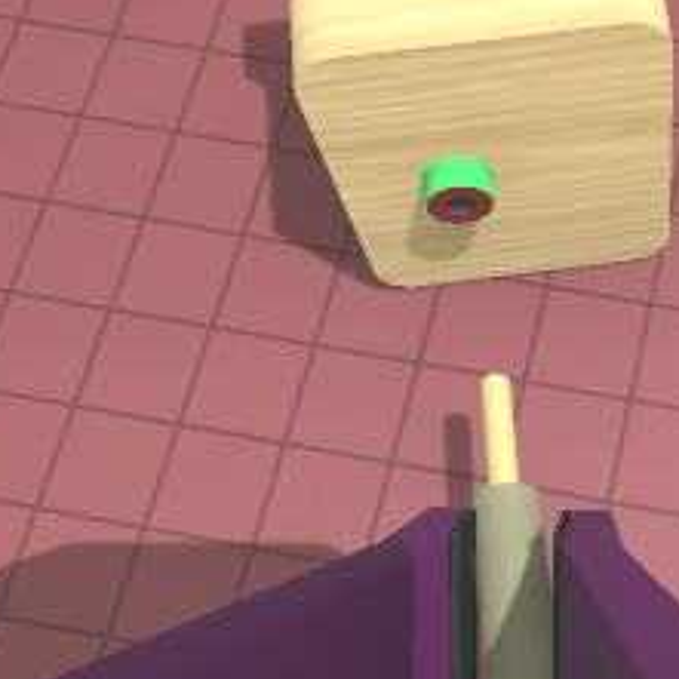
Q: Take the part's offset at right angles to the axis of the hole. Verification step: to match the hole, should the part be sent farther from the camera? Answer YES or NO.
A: NO
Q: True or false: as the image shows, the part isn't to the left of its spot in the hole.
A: True
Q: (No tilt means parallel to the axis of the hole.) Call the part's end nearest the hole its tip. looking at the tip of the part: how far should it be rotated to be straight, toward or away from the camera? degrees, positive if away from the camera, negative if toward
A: -6°
